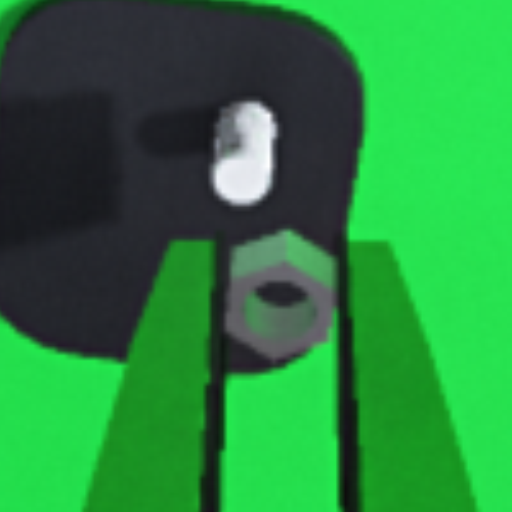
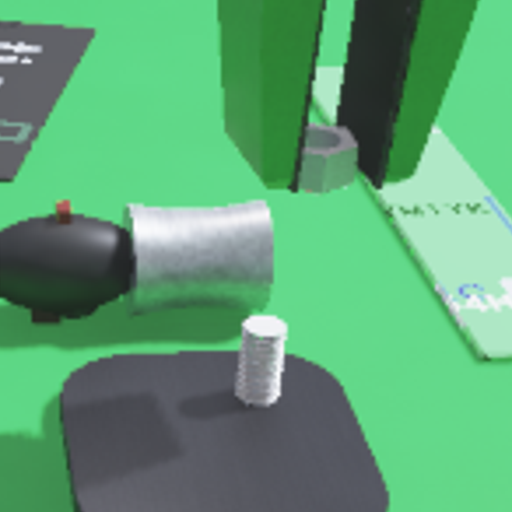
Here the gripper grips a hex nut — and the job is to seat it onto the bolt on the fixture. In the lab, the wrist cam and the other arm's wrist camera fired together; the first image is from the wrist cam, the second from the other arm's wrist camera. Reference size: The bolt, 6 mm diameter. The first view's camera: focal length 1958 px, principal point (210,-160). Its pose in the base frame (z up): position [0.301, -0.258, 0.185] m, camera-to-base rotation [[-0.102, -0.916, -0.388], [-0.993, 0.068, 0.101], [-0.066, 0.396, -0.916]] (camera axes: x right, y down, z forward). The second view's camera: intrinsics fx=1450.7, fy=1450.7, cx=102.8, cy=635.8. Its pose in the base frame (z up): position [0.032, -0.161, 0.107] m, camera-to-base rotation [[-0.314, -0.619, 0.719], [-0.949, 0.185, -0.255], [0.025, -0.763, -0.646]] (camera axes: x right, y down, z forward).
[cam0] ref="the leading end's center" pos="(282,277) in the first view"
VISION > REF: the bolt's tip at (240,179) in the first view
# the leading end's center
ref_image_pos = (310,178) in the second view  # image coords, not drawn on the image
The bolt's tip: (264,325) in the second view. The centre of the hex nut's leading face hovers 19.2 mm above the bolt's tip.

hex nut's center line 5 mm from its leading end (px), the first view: (280,310)
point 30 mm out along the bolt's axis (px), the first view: (223,367)
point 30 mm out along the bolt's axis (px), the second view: (288,100)
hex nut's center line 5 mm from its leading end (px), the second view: (315,139)
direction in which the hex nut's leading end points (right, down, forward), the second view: [-0.02, 0.76, 0.65]
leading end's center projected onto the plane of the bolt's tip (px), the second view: (294,315)
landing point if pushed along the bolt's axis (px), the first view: (288,164)
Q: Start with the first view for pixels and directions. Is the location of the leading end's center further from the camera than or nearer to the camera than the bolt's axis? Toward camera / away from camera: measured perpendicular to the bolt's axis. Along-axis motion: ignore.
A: nearer
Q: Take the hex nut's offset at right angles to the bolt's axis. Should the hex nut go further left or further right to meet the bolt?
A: left
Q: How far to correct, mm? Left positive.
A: 4.7 mm
